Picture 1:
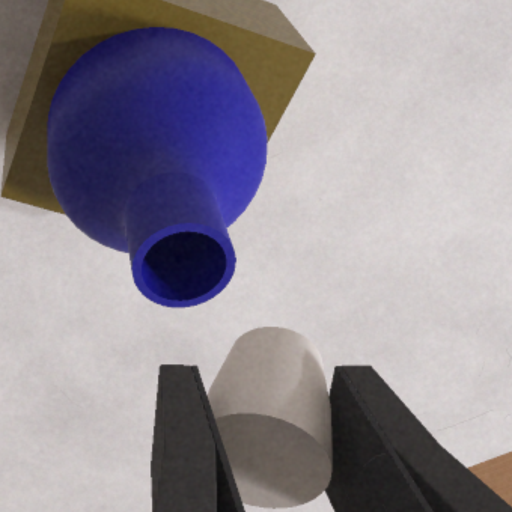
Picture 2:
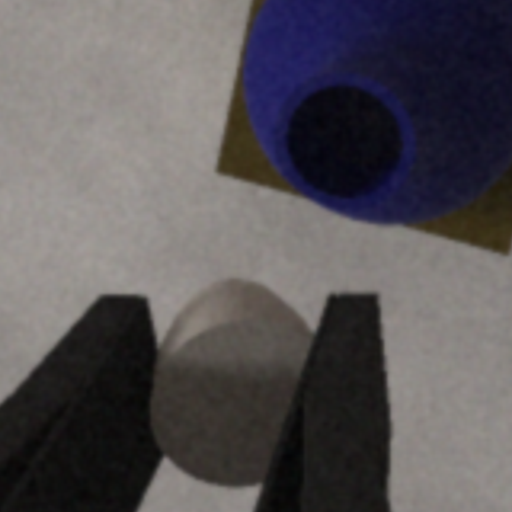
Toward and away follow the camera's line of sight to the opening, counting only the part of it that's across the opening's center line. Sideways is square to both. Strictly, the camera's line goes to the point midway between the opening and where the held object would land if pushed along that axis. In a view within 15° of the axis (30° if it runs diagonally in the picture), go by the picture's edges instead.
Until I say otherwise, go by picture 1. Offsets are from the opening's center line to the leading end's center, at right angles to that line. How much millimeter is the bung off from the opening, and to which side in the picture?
12.3 mm to the right
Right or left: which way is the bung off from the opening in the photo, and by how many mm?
Right, 12.3 mm
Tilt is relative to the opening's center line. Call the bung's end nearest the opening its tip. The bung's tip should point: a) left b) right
a
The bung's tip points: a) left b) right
b
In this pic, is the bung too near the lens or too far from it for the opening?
Too near
